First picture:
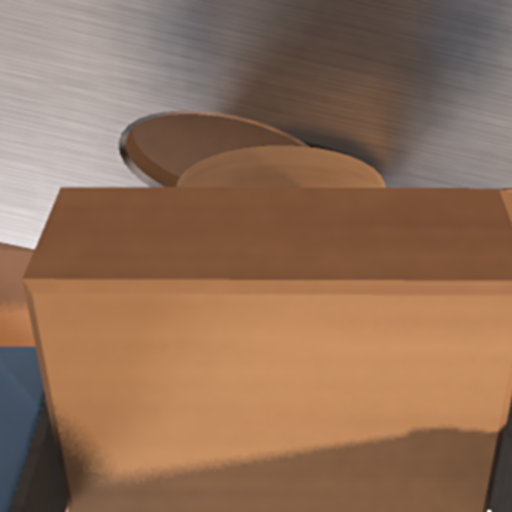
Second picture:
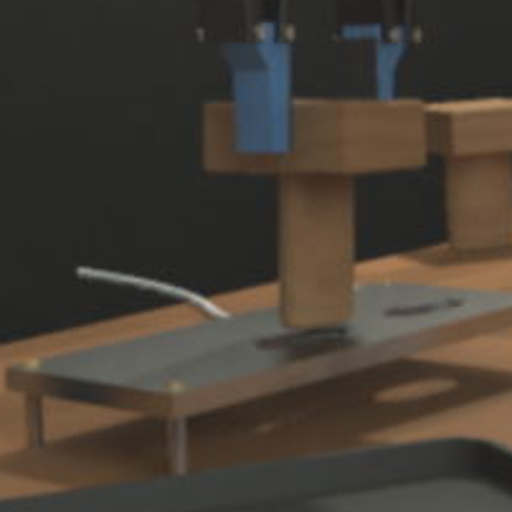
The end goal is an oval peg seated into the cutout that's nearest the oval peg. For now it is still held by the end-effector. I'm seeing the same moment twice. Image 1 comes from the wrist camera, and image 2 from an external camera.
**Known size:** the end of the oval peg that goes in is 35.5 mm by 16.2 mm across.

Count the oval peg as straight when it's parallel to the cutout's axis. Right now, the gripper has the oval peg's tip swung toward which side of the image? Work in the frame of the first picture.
Left
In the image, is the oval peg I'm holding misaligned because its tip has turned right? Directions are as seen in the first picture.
No
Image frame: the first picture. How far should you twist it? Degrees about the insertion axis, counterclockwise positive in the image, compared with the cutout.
-12
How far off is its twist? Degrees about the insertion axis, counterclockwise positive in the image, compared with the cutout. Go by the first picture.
+12
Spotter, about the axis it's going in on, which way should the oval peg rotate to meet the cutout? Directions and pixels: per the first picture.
Clockwise
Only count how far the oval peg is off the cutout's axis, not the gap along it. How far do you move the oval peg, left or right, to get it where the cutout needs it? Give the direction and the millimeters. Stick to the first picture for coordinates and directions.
10 mm left
